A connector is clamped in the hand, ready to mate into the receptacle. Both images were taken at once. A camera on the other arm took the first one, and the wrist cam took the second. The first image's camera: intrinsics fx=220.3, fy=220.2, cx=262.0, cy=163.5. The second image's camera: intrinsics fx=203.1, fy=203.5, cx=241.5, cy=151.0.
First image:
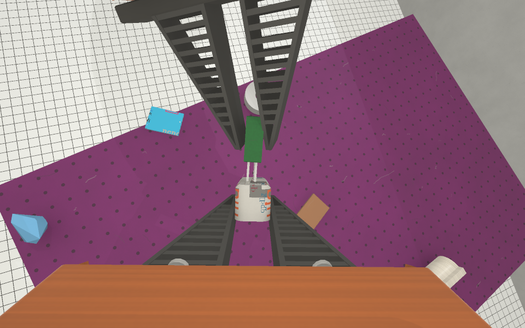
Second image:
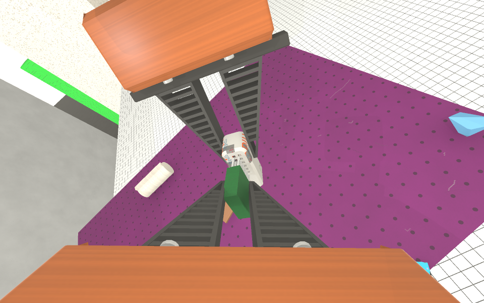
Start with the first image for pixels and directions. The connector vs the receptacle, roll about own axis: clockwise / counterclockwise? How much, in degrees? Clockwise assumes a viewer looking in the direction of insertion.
1° counterclockwise
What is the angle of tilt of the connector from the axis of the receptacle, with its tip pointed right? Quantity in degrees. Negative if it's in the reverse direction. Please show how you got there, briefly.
Tip at [251, 177]
20 mm back along its center line: [253, 138]
If it were straight, that would be at [252, 138]
The difference has a component of 1.6 px right
At about 2.01 px/mm, that's 1.6 / 2.01 = 0.8 mm
Its back end leans asin(0.8 / 20) = 2° that way, so its tip points left
So: -2
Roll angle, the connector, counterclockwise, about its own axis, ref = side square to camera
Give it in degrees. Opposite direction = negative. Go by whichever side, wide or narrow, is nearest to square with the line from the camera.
1
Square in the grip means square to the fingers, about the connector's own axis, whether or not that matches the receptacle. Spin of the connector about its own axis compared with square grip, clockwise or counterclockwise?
counterclockwise
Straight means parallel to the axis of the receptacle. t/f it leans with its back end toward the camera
true
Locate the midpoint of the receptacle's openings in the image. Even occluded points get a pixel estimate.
[251, 181]
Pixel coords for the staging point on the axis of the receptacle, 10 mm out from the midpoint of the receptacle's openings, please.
[251, 162]
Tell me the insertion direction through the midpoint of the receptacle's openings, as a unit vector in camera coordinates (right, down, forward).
[-0.03, 1.00, 0.03]
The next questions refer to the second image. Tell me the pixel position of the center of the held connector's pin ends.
[241, 167]
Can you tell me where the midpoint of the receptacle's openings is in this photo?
[241, 164]
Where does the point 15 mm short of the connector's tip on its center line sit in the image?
[239, 186]
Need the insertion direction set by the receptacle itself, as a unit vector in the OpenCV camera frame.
[0.00, -0.72, 0.69]
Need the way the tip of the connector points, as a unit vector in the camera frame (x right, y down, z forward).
[0.07, -0.67, 0.74]
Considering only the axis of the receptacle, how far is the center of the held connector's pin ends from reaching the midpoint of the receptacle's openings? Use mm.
2.1 mm
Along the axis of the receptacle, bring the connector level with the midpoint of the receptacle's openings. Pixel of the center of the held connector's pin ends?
[241, 164]
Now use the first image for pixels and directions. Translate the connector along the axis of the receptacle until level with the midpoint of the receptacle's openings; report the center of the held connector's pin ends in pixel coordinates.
[250, 182]
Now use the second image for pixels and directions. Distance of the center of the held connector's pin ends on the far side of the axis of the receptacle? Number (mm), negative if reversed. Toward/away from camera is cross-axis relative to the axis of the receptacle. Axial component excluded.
-0.3
